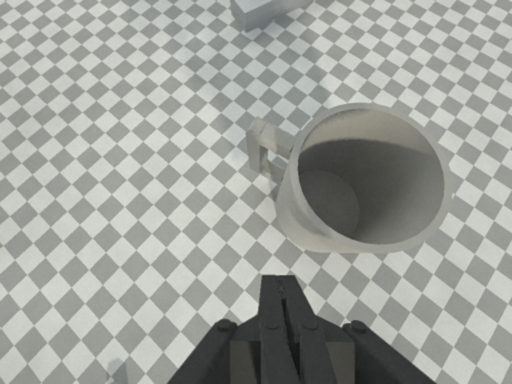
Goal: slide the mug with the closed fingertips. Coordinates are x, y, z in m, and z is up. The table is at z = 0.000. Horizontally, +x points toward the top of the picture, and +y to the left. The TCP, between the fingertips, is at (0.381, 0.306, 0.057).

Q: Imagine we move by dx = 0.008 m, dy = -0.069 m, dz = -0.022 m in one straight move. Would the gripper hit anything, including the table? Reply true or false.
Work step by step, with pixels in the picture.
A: Path of the gripper's tip: (278, 291) to (385, 272)
Height above the table: 0.057 m to 0.035 m
Nothing is in the way.
Answer: false
